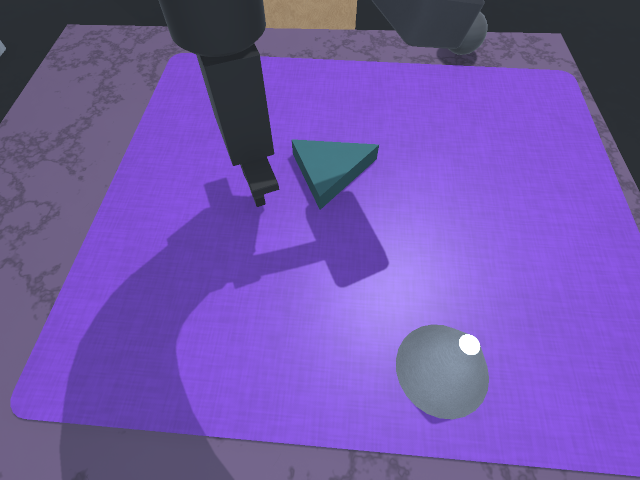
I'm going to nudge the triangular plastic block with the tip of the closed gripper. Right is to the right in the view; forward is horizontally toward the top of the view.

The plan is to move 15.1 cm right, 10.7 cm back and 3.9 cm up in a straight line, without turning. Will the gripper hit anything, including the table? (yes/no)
no
